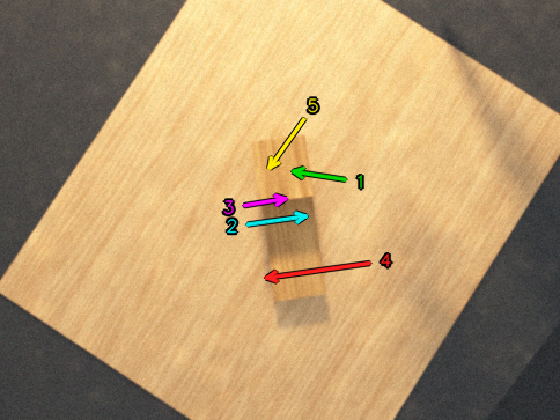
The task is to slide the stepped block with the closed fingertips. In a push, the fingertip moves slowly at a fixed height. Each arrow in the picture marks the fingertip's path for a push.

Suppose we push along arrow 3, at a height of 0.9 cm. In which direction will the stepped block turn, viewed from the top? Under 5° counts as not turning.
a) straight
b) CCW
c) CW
a
